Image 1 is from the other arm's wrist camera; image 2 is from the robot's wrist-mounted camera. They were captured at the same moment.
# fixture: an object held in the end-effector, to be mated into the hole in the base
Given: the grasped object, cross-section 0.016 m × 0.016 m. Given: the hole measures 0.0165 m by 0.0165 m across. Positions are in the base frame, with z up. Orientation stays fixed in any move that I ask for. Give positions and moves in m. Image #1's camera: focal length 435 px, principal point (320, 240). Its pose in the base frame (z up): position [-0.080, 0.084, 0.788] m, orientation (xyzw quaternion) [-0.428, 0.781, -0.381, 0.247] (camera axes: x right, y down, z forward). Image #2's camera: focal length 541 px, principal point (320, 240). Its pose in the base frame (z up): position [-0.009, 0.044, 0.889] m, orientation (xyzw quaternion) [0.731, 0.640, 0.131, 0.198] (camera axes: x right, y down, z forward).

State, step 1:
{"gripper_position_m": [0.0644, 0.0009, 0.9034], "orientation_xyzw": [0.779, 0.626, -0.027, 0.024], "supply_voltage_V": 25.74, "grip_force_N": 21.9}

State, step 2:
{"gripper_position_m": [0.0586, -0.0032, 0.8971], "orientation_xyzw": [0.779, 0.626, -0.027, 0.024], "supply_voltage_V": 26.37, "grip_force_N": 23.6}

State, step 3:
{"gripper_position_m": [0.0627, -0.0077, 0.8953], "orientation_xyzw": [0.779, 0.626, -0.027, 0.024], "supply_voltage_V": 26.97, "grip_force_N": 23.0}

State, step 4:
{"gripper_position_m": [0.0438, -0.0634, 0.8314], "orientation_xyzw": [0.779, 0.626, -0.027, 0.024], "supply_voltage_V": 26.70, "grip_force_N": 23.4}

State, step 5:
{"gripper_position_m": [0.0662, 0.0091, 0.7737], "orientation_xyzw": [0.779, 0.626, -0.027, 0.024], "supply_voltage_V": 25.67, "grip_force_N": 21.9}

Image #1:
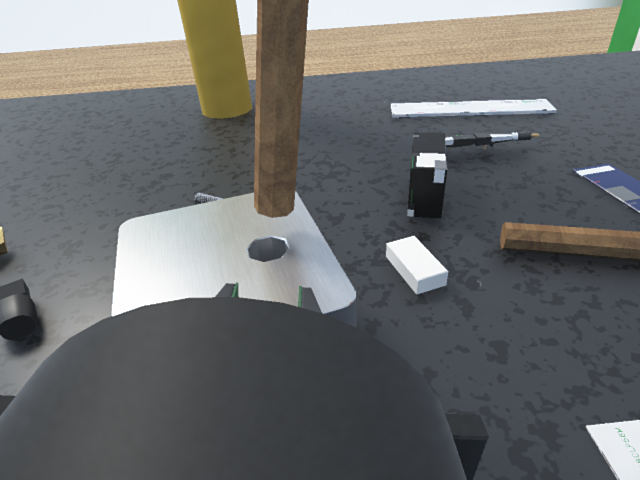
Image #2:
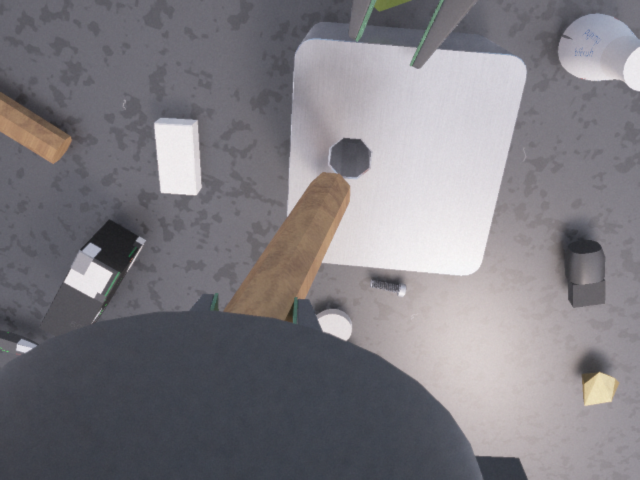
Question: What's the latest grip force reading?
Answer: 21.9 N
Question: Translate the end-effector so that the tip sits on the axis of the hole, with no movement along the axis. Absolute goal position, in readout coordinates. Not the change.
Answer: [0.0577, 0.0179, 0.7737]
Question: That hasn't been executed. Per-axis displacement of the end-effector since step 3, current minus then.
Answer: [0.0035, 0.0168, -0.1216]
